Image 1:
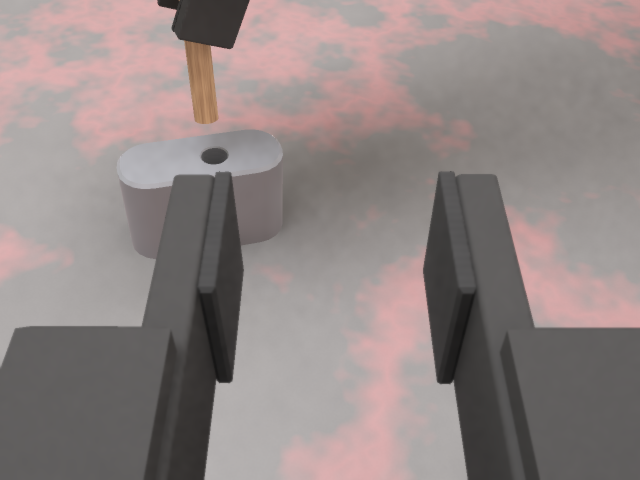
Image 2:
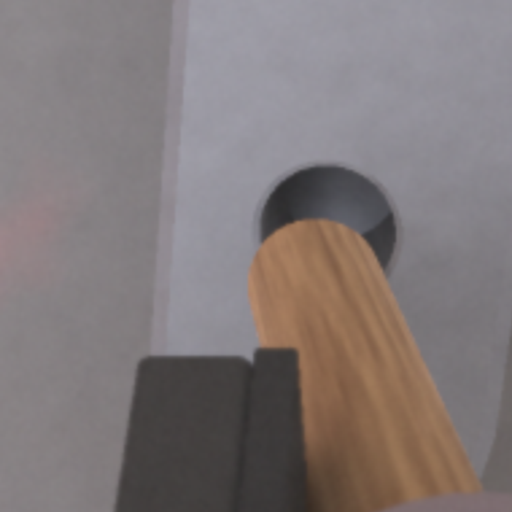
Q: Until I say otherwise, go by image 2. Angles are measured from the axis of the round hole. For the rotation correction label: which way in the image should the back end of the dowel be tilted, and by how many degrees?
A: Left, 10°
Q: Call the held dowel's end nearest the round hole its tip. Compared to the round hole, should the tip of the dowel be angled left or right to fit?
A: Right.
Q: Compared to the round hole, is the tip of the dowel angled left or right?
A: Left.
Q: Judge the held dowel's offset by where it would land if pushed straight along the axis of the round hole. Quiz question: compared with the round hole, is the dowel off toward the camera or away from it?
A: Toward it
